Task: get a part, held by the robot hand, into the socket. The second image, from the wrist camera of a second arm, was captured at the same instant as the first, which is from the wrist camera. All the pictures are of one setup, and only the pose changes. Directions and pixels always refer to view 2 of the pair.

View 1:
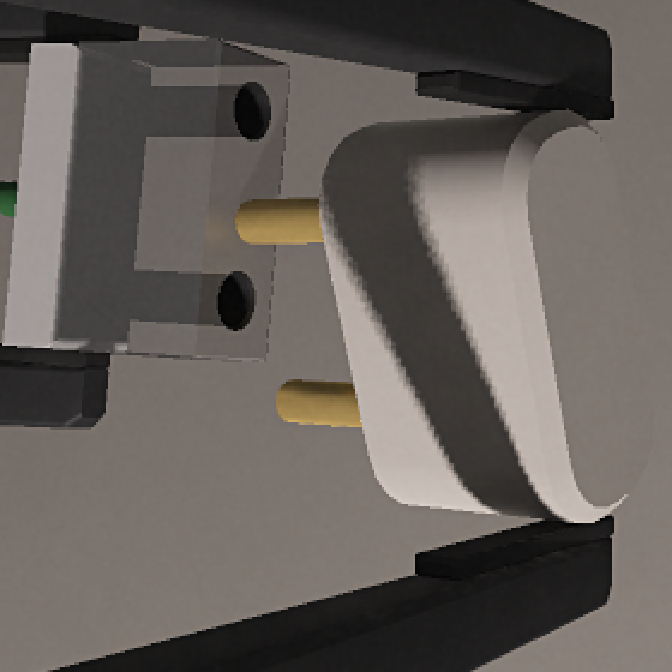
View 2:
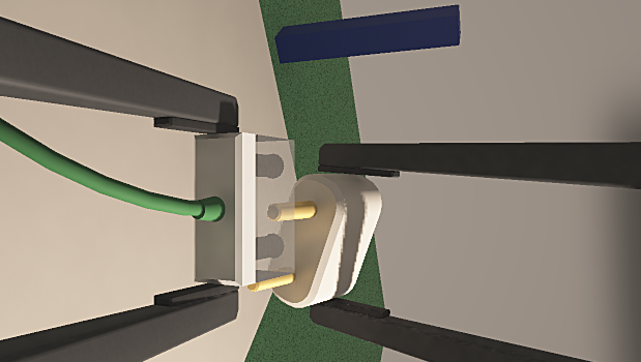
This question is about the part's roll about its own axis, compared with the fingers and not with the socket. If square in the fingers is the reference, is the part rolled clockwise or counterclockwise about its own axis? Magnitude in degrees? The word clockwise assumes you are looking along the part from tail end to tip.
17 degrees counterclockwise
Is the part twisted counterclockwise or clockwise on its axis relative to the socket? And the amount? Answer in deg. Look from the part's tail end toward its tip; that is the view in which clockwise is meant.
22 degrees counterclockwise
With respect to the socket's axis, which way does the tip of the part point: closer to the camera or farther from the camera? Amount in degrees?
9 degrees farther
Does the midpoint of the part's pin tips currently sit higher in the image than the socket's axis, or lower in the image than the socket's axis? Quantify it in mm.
9.8 mm lower

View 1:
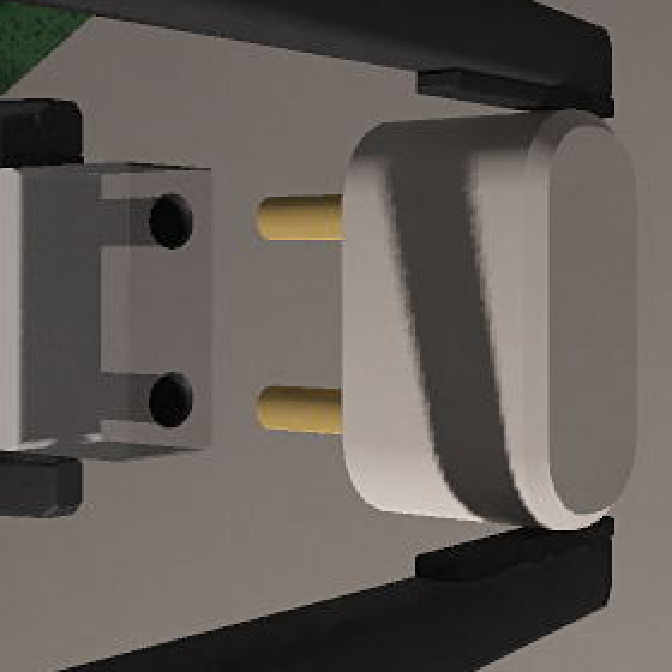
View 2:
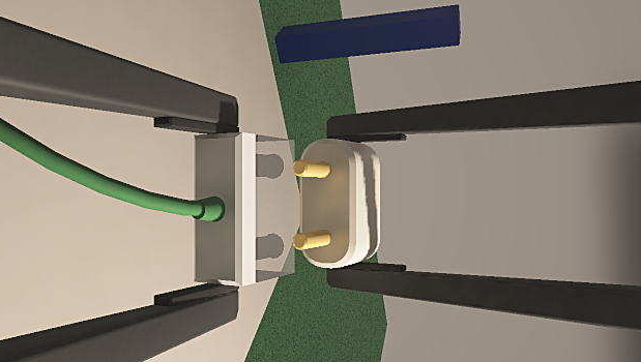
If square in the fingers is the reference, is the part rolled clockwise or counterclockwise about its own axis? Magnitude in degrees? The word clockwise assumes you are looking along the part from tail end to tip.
0 degrees
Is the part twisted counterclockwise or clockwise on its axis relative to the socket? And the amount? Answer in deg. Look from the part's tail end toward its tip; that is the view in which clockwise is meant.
0 degrees
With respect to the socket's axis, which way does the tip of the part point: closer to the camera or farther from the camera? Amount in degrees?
0 degrees
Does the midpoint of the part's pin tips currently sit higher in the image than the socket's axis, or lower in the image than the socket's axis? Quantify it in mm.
0.0 mm
